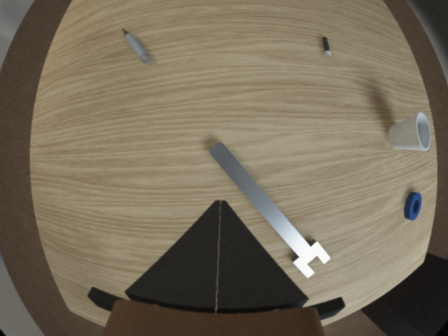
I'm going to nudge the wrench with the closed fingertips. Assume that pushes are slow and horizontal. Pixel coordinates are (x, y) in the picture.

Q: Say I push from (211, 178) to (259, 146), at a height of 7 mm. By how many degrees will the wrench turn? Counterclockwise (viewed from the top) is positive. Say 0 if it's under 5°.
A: -21
